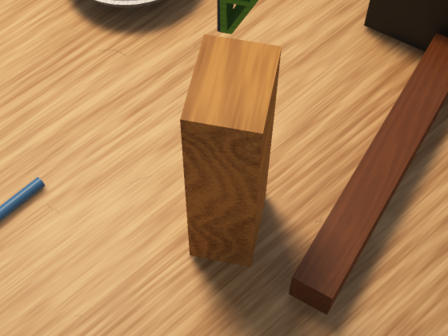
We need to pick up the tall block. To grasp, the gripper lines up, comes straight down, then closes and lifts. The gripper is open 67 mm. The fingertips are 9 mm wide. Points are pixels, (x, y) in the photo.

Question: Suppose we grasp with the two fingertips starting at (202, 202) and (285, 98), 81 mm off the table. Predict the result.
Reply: It's held firmly, and lifts cleanly.
